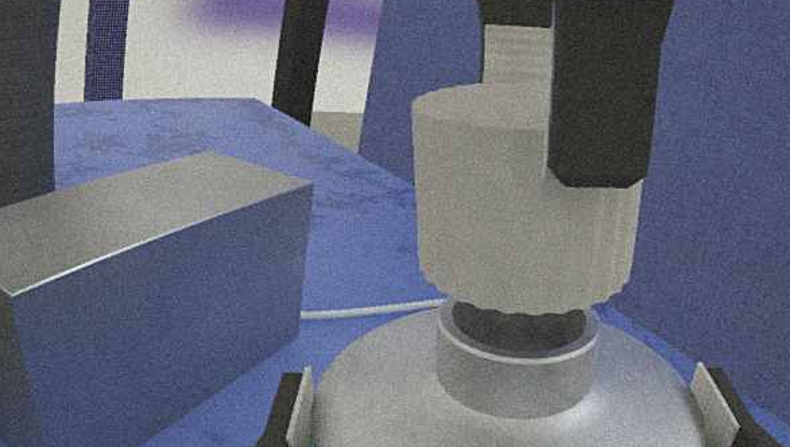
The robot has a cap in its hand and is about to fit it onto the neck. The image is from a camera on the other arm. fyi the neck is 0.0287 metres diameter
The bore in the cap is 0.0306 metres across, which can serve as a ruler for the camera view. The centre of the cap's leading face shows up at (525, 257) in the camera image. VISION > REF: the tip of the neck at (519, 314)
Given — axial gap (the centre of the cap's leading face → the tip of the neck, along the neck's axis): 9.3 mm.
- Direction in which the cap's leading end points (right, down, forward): [0.04, 0.86, 0.52]
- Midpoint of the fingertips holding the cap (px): (545, 149)

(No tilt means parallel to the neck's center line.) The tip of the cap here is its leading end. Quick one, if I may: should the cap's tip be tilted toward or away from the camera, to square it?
Toward

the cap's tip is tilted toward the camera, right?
no
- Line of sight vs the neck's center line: 61°
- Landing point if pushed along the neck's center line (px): (521, 305)
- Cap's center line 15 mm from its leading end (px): (528, 174)
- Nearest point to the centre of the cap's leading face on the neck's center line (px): (523, 265)
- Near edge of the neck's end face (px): (515, 358)
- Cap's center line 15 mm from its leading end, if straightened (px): (531, 172)

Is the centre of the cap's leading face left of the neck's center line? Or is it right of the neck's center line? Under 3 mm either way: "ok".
ok

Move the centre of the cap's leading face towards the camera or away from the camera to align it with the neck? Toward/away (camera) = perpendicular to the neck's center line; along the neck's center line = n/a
Towards

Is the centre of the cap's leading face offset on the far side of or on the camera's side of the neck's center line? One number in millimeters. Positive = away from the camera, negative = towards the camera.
+3.4

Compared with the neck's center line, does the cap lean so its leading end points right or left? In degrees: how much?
2° right
